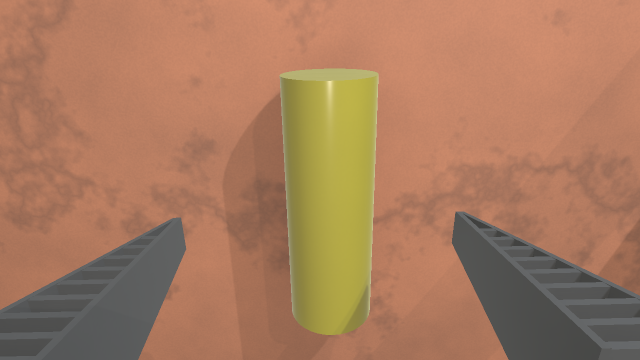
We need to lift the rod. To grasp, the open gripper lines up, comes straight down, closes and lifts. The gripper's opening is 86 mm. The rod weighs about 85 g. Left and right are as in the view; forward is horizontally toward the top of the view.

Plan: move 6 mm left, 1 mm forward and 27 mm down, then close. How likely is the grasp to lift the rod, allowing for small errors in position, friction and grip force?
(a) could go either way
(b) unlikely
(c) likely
a
